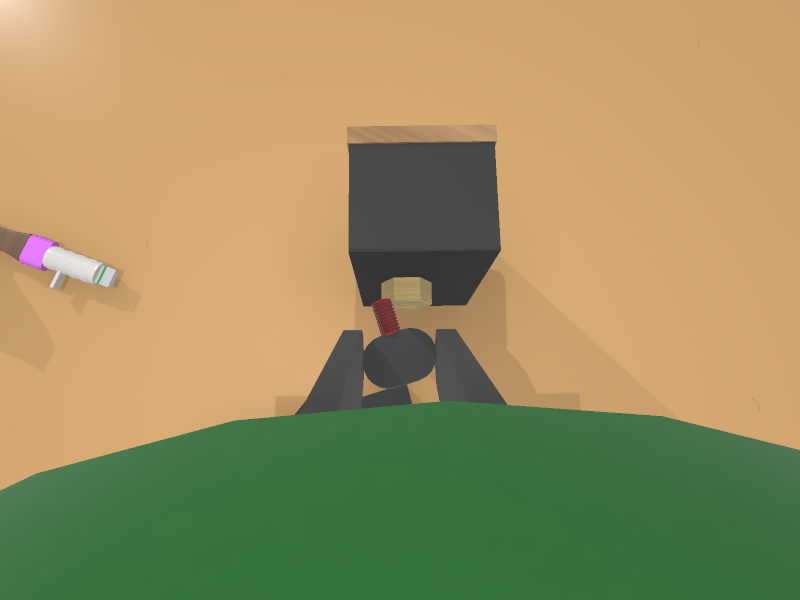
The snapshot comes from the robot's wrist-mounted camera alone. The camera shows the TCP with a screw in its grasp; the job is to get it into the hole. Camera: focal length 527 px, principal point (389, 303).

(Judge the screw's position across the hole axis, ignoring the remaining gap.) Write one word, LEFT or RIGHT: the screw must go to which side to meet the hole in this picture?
RIGHT

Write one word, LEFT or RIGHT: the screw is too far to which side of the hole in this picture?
LEFT

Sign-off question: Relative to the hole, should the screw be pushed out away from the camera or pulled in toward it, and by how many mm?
Out away from the camera, 9.5 mm

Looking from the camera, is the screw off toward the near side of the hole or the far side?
Near side

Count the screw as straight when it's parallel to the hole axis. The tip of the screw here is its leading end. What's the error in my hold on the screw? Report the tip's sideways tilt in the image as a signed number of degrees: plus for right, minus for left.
-17.2°

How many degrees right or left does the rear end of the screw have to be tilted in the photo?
17.2° left.
